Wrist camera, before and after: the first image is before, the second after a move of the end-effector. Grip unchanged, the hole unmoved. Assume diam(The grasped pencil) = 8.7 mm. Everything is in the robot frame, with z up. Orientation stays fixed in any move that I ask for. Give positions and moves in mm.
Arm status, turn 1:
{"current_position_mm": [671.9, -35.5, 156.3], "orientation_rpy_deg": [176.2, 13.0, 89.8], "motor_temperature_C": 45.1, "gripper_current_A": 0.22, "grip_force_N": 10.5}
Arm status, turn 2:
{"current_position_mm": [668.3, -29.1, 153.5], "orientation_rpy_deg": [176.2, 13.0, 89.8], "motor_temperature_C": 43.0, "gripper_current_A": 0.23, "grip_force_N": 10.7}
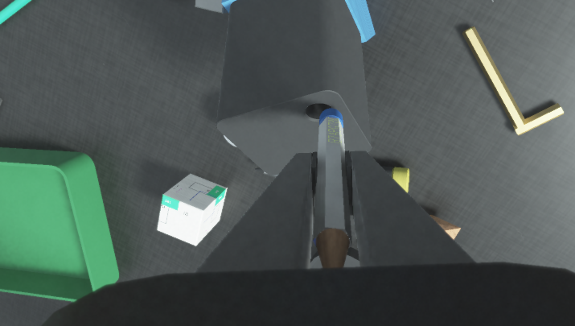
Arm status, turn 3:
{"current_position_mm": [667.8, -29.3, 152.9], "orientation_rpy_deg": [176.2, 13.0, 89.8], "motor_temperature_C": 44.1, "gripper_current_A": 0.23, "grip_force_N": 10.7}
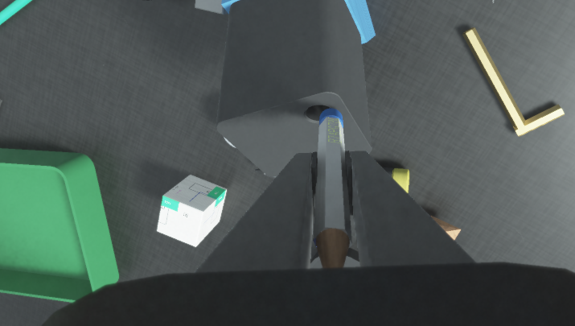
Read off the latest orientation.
[176.2, 13.0, 89.8]

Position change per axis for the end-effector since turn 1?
[-4.1, 6.2, -3.4]

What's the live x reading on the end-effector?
667.8

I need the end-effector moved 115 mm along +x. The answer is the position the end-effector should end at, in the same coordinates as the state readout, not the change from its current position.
[782.8, -29.3, 152.9]
